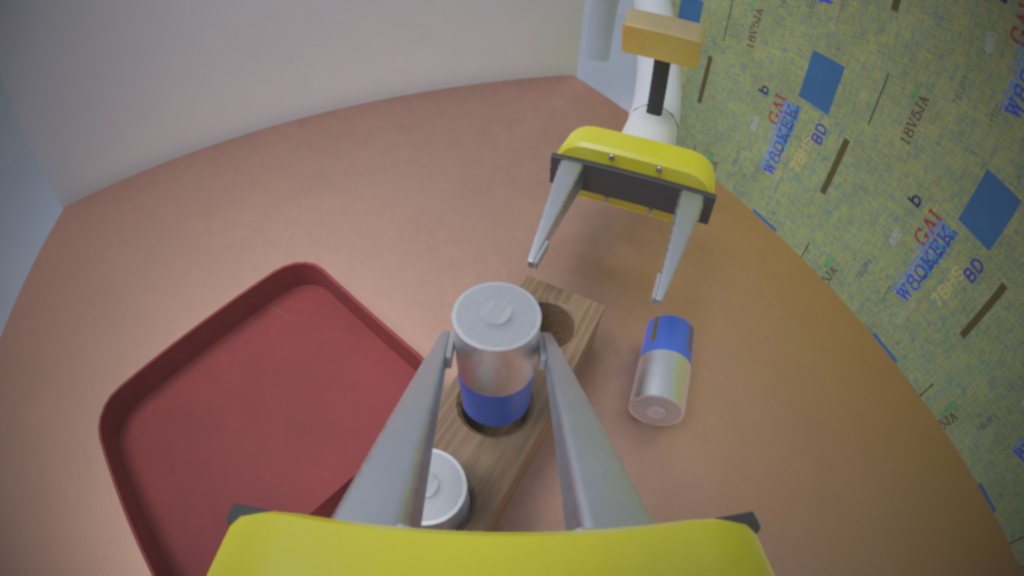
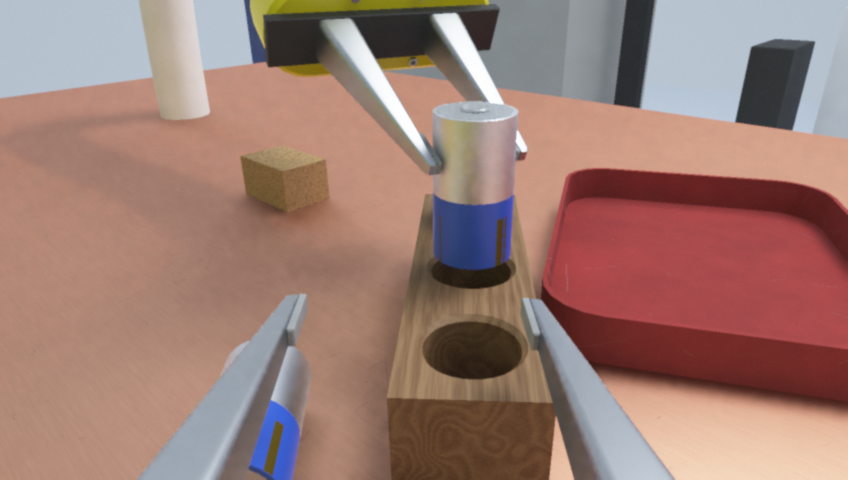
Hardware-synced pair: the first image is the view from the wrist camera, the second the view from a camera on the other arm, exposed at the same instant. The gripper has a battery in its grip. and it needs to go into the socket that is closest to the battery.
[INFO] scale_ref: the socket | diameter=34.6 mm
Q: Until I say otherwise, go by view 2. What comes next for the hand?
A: It's lined up and straight, so guide it straight in.
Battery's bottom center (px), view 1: [495, 395]
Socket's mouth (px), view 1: [495, 402]
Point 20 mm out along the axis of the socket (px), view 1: [495, 382]
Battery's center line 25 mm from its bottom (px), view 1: [495, 367]
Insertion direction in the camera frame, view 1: [-0.03, 0.67, 0.74]
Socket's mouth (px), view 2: [471, 266]
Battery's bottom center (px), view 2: [471, 252]
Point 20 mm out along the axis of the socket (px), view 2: [472, 224]
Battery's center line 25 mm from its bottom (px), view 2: [473, 197]
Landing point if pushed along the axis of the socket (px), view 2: [471, 266]
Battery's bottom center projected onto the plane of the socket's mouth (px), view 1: [495, 402]
